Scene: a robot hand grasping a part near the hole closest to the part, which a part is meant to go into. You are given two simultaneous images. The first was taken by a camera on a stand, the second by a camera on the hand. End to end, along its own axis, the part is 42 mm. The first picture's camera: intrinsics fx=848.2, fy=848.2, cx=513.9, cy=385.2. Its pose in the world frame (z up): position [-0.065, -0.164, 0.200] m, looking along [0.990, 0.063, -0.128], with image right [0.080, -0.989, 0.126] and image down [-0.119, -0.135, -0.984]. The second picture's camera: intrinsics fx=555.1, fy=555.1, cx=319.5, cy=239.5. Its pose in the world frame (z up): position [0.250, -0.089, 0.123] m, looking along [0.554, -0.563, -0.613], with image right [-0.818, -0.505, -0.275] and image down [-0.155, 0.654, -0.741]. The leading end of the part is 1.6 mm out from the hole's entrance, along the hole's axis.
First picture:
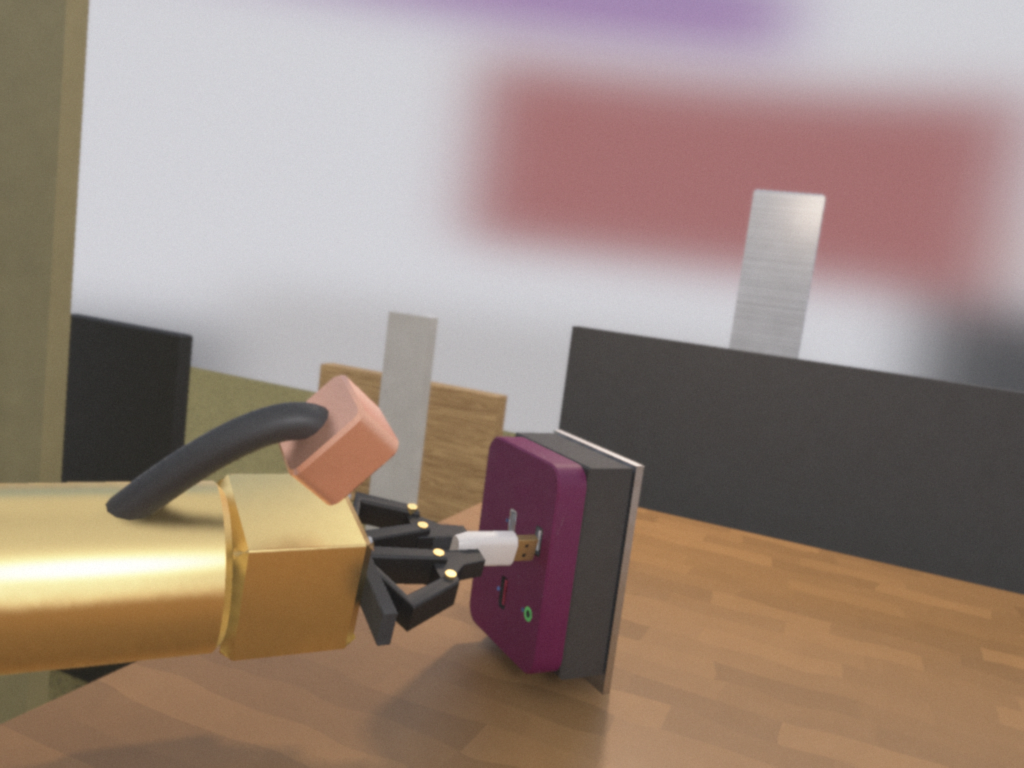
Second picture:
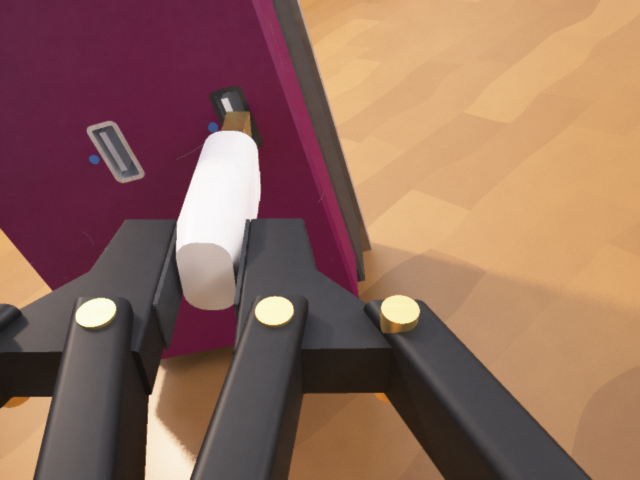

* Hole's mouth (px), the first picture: [537, 541]
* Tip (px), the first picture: [533, 547]
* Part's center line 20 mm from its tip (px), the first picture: [496, 548]
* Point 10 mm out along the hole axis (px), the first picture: [519, 541]
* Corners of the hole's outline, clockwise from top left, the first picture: [537, 527], [541, 530], [538, 555], [533, 551]
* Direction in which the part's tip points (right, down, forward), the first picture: [0.88, 0.07, 0.47]
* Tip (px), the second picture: [240, 138]
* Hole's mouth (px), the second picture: [236, 120]
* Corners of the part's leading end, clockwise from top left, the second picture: [226, 110], [249, 110], [254, 163], [232, 163]
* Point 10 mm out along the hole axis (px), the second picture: [231, 145]
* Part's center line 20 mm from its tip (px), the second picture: [227, 193]
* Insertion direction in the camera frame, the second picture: [-0.01, -0.64, 0.77]
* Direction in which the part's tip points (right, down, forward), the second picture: [0.01, -0.63, 0.78]
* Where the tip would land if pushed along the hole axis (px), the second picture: [241, 134]
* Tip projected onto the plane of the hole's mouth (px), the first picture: [536, 547]
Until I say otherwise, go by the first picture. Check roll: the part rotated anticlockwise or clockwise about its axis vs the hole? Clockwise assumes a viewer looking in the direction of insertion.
Clockwise
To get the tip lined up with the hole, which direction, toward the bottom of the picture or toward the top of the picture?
Up
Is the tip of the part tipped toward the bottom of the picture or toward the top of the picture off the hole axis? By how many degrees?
1° down
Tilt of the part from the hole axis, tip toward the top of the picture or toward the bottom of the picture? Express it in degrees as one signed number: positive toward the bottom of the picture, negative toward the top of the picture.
1
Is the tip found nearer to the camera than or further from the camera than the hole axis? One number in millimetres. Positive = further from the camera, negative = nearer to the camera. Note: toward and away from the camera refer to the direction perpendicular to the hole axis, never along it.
1.3
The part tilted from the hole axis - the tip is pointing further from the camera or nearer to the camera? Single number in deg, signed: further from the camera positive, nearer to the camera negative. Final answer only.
0
